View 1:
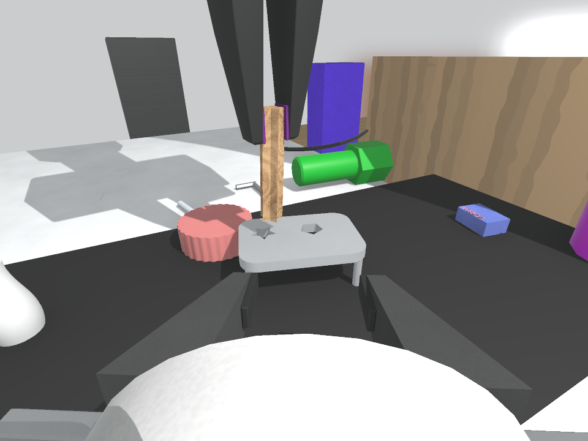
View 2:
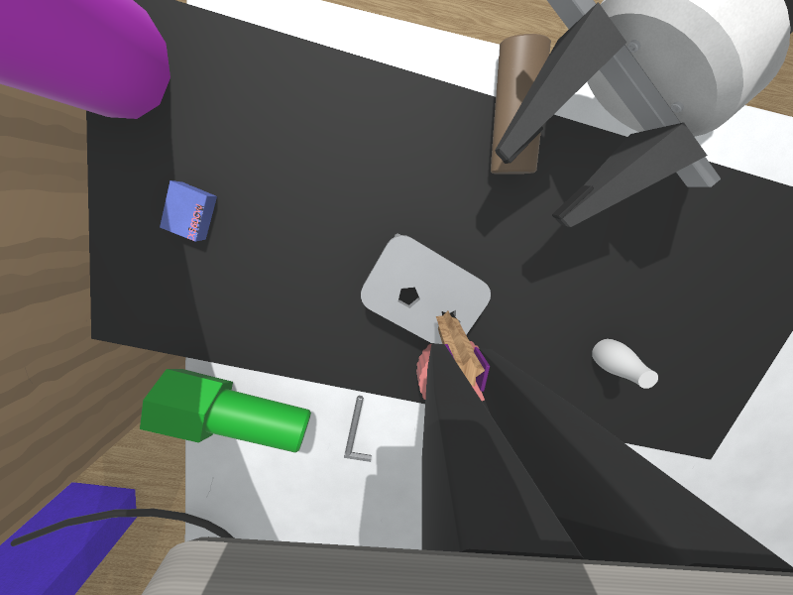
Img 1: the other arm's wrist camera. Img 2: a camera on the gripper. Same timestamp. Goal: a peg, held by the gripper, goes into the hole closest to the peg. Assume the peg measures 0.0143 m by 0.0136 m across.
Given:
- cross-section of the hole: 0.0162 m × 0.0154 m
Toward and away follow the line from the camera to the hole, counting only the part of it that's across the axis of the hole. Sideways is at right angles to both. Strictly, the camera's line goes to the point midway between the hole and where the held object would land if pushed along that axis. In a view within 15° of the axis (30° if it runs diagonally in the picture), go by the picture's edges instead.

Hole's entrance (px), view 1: (263, 232)
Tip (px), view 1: (271, 217)
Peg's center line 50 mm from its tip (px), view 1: (271, 140)
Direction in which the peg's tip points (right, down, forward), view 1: [-0.04, 0.89, 0.46]
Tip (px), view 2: (446, 321)
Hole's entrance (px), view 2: (449, 319)
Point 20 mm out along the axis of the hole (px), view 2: (455, 331)
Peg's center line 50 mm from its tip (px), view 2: (460, 355)
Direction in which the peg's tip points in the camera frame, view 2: [0.02, -0.26, 0.97]
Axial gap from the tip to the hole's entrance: 11 mm
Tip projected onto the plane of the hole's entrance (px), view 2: (443, 315)
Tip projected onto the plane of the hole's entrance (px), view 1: (271, 232)
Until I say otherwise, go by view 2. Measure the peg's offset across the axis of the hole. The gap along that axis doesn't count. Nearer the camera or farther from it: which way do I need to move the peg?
Farther from it.
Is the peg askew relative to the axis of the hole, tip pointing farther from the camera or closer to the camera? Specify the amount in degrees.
Farther, 2°
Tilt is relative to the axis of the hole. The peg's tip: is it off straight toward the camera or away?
Away, by 2°.
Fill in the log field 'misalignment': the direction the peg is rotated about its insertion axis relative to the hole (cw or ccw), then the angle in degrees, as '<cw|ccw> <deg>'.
ccw 23
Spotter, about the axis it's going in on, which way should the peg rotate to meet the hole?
Clockwise
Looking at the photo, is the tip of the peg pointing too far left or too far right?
It's pointing too far right.
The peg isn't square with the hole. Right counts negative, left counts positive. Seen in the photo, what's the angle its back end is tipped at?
2°
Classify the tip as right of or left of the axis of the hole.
Left
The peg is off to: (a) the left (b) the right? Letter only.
a
